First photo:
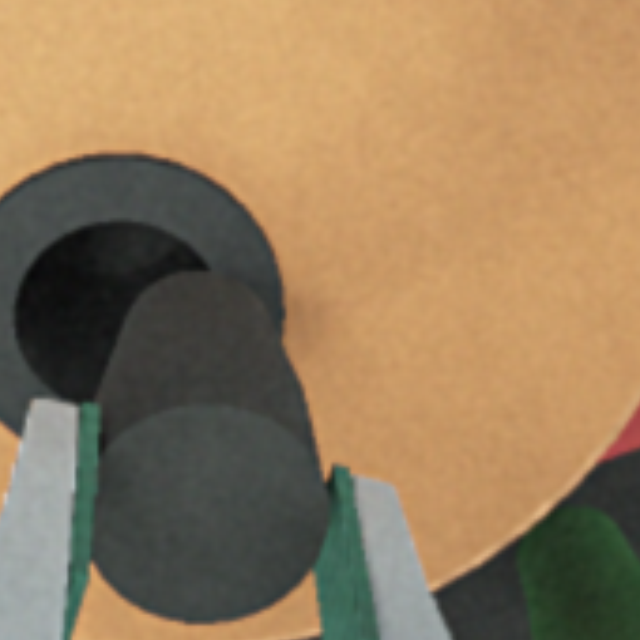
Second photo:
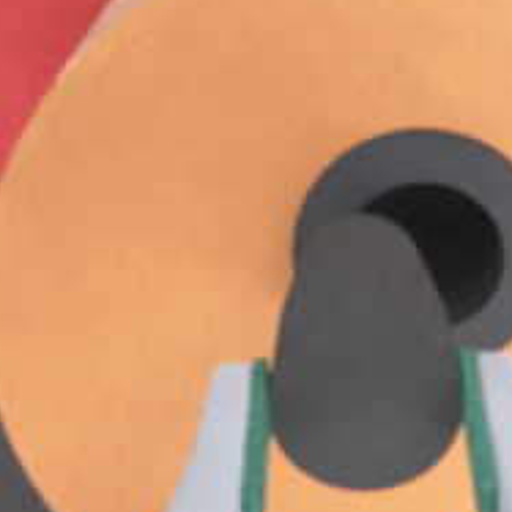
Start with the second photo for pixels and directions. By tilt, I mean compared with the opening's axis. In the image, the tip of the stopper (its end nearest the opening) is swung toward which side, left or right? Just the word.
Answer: left

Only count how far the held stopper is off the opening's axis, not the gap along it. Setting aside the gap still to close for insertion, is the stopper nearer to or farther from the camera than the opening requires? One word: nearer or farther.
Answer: farther

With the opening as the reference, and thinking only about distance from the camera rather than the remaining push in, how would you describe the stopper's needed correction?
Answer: Closer to the camera

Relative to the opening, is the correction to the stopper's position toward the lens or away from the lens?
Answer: Toward the lens

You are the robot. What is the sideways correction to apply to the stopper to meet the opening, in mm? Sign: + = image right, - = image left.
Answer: +5.7 mm
